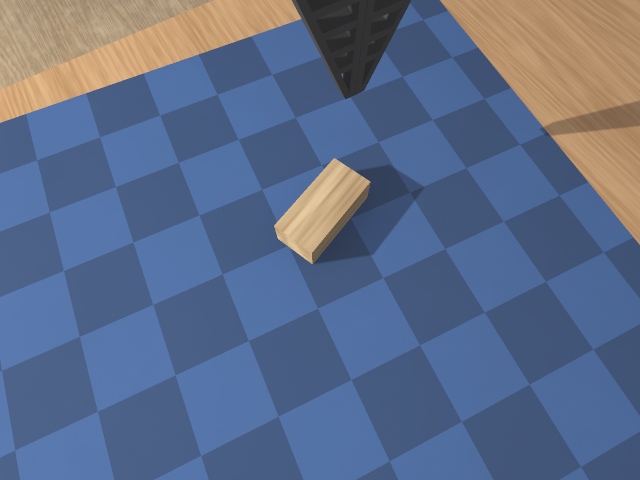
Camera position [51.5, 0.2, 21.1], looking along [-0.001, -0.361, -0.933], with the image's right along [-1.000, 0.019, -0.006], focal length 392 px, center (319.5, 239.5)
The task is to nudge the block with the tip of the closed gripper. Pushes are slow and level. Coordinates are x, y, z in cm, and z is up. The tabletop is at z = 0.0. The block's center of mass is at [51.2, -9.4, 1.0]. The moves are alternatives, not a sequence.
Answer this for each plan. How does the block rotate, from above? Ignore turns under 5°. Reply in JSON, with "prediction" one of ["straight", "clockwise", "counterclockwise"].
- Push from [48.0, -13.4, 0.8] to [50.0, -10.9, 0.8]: {"prediction": "straight"}
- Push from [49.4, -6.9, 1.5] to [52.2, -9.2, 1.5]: {"prediction": "clockwise"}
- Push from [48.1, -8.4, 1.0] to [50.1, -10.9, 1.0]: {"prediction": "counterclockwise"}
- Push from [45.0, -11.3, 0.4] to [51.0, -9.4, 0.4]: {"prediction": "counterclockwise"}
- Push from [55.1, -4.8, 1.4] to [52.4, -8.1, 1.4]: {"prediction": "straight"}
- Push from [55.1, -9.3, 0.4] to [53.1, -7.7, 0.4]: {"prediction": "counterclockwise"}
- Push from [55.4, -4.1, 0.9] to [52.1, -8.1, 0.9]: {"prediction": "straight"}
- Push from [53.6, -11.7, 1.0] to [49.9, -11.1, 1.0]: {"prediction": "clockwise"}
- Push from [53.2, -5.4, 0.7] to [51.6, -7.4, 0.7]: {"prediction": "counterclockwise"}
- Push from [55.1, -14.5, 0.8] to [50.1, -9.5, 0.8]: {"prediction": "clockwise"}
